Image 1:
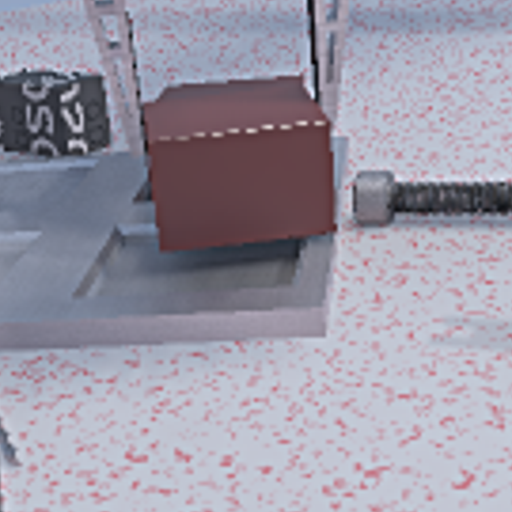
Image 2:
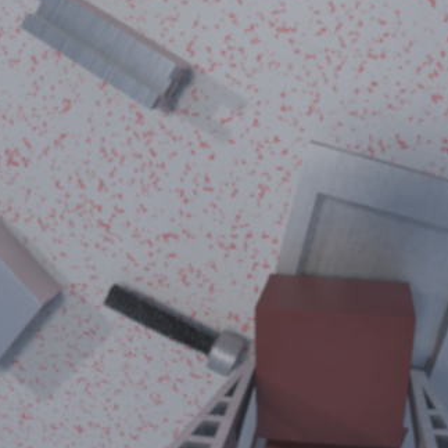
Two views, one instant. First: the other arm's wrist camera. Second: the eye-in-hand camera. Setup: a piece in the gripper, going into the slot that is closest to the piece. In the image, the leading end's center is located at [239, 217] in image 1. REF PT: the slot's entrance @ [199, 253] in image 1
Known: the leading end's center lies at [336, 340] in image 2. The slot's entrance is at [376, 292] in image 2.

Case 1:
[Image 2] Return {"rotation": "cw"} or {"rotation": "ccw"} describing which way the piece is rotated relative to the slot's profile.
{"rotation": "ccw"}
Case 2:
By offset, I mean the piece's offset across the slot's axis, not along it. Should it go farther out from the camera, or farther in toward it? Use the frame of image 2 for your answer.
Farther in toward the camera, 17 mm.
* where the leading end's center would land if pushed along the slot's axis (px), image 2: [336, 336]
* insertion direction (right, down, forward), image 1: [0.10, 0.90, 0.42]
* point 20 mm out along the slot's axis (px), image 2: [378, 316]
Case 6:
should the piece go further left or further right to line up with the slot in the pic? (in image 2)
further right
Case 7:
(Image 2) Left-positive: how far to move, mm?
-14 mm
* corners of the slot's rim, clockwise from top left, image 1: [122, 227], [305, 216], [291, 283], [80, 294]
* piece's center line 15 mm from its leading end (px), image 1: [235, 164]
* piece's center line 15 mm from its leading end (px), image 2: [334, 360]
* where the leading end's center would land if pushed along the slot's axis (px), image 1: [240, 227]
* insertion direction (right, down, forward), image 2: [0.02, -0.27, 0.96]
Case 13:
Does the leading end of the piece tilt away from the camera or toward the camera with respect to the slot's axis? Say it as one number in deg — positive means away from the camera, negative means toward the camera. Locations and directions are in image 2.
+0.3
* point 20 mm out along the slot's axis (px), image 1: [191, 180]
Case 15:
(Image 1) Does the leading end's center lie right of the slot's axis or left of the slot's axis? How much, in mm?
right, 12 mm
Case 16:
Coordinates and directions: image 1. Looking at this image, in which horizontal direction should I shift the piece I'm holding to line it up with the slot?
To the left.
